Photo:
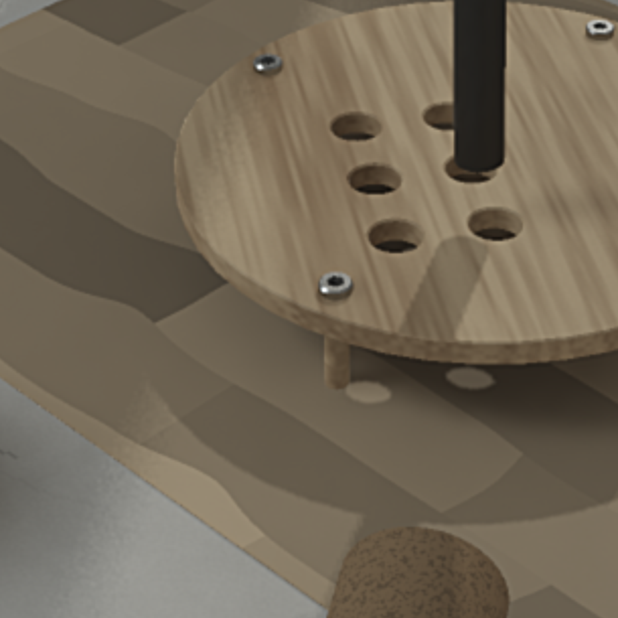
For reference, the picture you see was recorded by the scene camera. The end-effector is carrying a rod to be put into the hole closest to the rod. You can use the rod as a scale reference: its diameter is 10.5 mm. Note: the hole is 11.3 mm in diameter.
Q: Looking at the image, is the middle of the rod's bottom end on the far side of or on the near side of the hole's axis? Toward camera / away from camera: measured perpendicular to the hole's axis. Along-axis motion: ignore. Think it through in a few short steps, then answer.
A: Leading end at (479, 159), hole at (495, 223)
Gap along the axis ≈ 13.3 mm
Pushed straight in, it lands at (477, 212)
Its miss has a component of 10.3 px to the far side
Scale that way ≈ 2.82 px/mm
Offset = 10.3 / 2.82 = 3.7 mm
=> Far side

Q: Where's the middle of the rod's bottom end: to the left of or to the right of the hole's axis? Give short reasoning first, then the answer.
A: Leading end at (479, 159), hole at (495, 223)
Gap along the axis ≈ 13.3 mm
Pushed straight in, it lands at (477, 212)
Its miss has a component of 18.7 px left
Scale that way ≈ 4.85 px/mm
Offset = 18.7 / 4.85 = 3.9 mm
=> Left

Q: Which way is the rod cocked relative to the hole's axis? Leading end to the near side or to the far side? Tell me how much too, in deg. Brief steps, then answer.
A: Leading end at (479, 159)
30 mm back along its center line: (479, 28)
If it were straight, that would be at (483, 30)
The difference has a component of 2.5 px to the far side
At about 2.57 px/mm, that's 2.5 / 2.57 = 1.0 mm
Its top leans asin(1.0 / 30) = 2° that way, so its leading end points to the near side
=> 2° to the near side

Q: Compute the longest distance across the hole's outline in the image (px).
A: 55

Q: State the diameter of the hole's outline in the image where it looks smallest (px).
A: 32

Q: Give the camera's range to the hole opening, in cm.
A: 39.5 cm

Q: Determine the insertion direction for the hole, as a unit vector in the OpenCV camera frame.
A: [-0.01, 0.83, 0.56]

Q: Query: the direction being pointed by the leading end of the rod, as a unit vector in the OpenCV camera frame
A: [0.02, 0.84, 0.54]

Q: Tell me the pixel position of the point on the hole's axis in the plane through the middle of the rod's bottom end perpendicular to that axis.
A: (497, 169)
